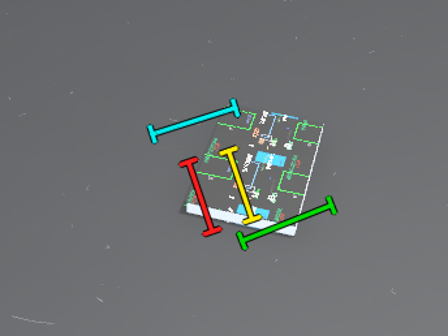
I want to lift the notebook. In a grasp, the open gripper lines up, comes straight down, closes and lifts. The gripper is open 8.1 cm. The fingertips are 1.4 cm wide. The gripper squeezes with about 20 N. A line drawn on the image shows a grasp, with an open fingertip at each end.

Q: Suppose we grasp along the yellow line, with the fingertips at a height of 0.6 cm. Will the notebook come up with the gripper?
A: No
